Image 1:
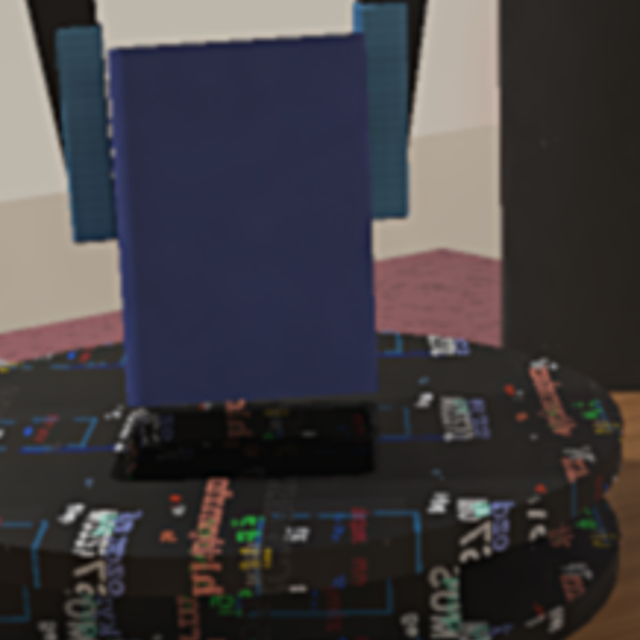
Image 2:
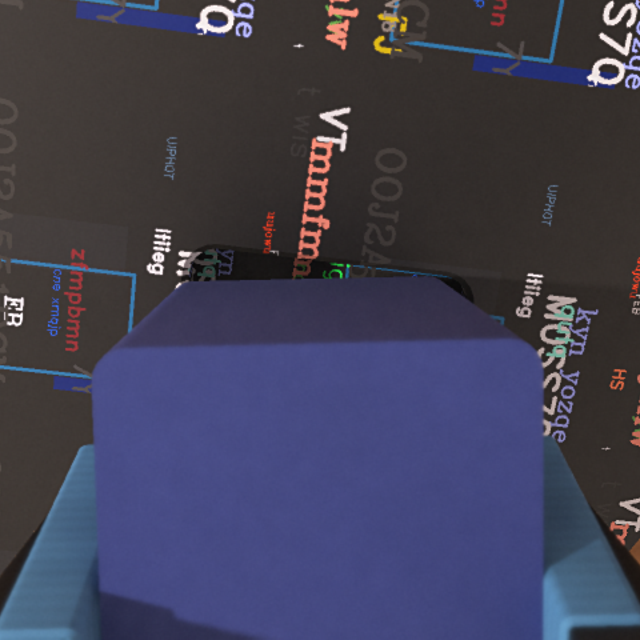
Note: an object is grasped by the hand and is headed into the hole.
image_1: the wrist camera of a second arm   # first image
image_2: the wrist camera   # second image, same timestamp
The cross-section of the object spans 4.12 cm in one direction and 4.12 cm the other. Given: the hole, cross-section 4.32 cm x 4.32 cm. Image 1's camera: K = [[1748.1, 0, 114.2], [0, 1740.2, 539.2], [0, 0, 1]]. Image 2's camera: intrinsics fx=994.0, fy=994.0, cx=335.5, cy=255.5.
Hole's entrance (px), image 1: [249, 438]
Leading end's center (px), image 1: [245, 390]
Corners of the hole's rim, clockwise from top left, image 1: [141, 408], [372, 400], [375, 473], [112, 481]
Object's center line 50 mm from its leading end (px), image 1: [231, 97]
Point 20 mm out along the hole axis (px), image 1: [244, 328]
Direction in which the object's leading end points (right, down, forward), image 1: [0.06, 0.99, 0.16]
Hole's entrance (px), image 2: [314, 394]
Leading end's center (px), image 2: [312, 415]
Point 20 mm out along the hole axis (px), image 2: [315, 452]
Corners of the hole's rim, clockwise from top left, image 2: [191, 247], [471, 280], [428, 528], [166, 501]
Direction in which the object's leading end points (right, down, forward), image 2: [-0.04, -0.08, 1.00]
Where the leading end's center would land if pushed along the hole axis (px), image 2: [312, 391]
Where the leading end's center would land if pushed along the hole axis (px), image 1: [247, 438]
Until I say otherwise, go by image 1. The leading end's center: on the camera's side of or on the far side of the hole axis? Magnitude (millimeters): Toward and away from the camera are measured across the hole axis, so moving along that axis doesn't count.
Far side, 0.4 mm
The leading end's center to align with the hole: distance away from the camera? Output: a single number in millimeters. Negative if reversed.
-0.4
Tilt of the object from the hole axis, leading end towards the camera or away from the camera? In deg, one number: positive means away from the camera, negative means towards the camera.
-11
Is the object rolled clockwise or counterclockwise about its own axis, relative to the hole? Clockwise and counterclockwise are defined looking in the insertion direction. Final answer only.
Counterclockwise
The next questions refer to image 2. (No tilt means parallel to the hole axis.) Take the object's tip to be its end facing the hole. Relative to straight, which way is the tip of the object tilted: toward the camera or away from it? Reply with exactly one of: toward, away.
away
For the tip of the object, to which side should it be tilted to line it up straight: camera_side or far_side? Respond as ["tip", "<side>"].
["tip", "camera_side"]
